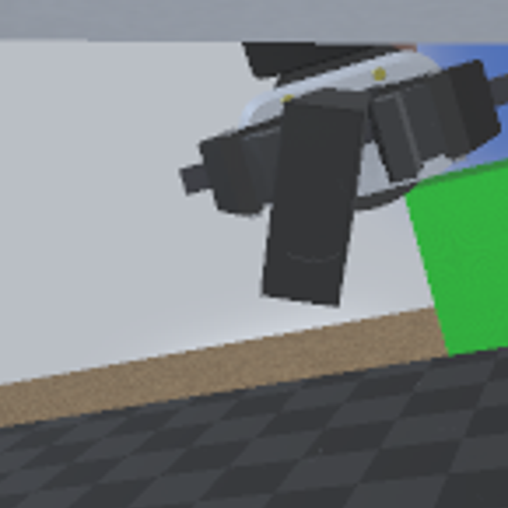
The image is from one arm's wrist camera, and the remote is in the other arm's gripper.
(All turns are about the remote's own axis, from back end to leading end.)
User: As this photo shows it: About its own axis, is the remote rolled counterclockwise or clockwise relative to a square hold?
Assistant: Clockwise

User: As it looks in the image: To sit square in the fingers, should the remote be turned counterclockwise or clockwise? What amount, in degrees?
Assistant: Counterclockwise, 24 deg

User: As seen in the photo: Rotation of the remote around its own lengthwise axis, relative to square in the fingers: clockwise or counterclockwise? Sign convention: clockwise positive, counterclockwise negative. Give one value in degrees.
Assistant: +24
